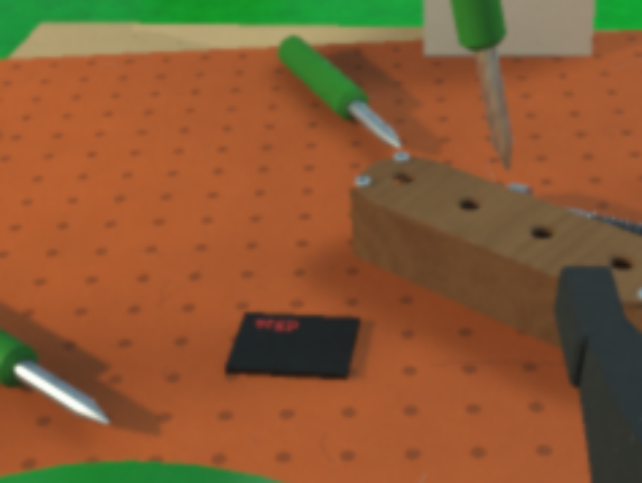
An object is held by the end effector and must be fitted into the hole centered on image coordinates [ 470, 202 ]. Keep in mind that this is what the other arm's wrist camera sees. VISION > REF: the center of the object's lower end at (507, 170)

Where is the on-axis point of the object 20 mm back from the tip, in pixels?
(494, 97)

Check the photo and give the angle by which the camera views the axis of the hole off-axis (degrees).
58.6

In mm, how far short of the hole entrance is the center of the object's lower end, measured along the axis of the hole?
14 mm

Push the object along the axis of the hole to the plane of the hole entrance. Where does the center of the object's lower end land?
(506, 217)

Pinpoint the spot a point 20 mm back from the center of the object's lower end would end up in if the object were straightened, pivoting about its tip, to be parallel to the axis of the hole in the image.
(510, 100)

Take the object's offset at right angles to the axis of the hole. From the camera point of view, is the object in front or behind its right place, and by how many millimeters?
In front, 7 mm

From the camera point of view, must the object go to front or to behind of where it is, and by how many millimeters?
To behind, 7 mm

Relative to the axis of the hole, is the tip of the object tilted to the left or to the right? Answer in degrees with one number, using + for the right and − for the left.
11.3

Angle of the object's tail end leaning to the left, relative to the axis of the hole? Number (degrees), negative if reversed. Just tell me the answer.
11.3

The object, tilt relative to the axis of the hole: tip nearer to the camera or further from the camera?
nearer

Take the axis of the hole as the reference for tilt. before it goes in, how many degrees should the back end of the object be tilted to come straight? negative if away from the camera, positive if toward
+7.3°
